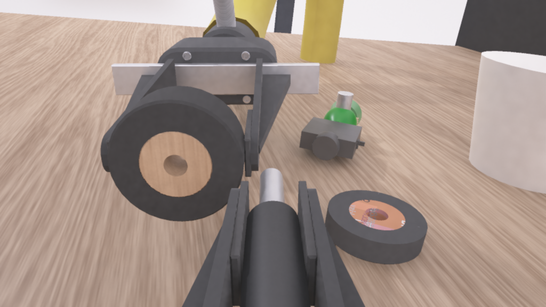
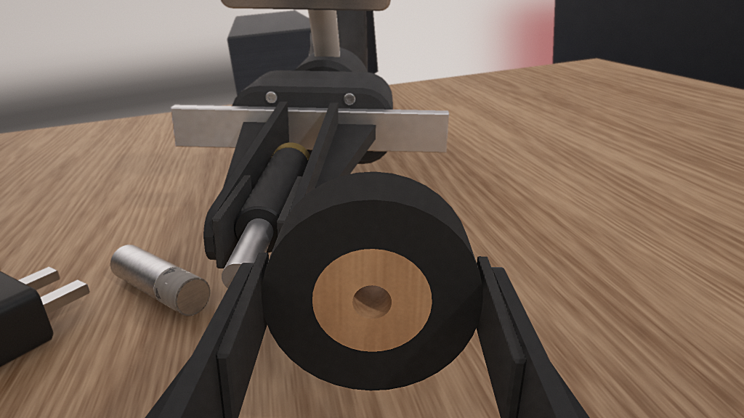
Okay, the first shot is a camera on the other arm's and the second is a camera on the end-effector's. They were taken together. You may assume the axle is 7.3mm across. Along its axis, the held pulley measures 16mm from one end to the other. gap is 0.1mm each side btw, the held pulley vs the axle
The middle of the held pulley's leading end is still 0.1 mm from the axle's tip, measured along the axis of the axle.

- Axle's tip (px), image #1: (271, 178)
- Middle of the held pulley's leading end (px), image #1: (175, 165)
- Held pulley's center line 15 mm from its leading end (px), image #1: (184, 146)
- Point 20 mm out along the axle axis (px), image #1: (270, 152)
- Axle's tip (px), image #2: (237, 278)
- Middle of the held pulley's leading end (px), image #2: (372, 262)
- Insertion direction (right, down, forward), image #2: [0.01, -0.38, 0.92]
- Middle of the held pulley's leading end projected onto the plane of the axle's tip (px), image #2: (372, 261)
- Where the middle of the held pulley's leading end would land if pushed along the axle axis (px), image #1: (175, 165)

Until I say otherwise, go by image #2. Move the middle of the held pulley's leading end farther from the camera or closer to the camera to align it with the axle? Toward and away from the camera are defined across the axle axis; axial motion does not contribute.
Farther

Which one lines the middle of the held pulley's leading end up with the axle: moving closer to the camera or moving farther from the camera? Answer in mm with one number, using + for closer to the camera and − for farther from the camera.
-11.8
